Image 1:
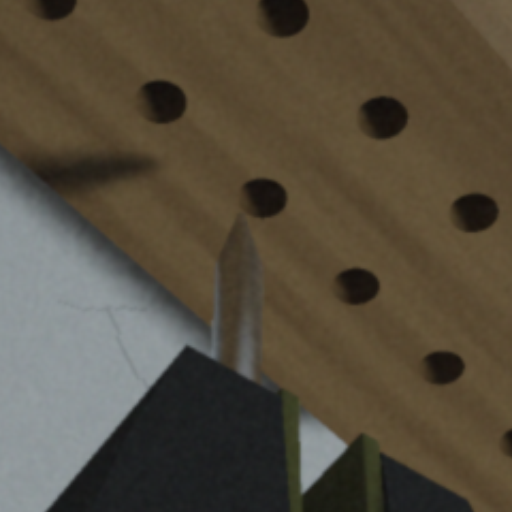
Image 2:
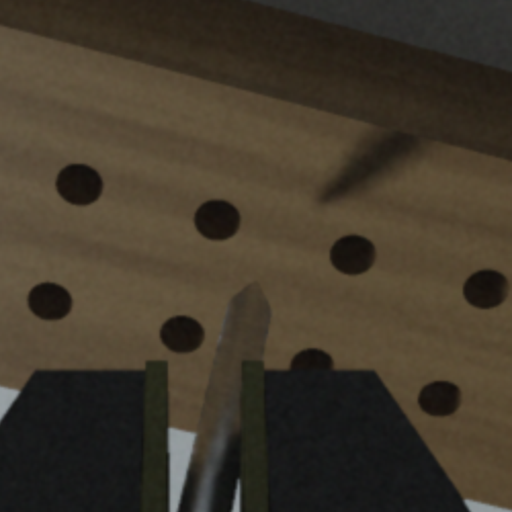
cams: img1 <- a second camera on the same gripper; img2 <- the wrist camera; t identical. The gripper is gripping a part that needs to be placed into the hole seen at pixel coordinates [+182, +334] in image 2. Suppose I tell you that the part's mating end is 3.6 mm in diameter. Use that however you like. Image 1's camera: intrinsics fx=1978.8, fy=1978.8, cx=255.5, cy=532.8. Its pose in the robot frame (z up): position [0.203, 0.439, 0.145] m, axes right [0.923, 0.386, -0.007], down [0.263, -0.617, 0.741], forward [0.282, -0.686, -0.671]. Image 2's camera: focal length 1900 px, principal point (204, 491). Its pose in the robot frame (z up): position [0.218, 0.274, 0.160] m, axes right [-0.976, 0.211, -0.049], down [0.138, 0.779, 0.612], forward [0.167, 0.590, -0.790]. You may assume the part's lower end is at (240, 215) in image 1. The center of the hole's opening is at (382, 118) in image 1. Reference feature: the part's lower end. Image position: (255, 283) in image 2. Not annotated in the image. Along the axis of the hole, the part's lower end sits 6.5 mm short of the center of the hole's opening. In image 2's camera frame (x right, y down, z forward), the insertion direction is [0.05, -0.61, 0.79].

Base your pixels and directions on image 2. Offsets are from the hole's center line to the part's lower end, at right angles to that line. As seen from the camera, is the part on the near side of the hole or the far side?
near

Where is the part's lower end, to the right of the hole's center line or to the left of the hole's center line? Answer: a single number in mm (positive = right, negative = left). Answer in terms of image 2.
+5.7

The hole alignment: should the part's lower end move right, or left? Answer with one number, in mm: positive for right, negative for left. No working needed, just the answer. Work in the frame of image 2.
-5.7

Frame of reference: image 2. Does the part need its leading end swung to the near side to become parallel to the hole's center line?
Yes

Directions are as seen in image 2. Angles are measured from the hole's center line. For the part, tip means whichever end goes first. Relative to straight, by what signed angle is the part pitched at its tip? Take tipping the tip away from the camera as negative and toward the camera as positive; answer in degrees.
-6°

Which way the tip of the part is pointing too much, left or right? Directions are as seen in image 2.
It points too much to the right.
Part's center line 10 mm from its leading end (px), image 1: (237, 317)
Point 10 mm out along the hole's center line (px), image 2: (175, 401)
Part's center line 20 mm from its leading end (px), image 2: (229, 401)
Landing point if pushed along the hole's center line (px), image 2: (257, 242)
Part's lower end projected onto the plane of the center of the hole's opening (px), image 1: (241, 161)
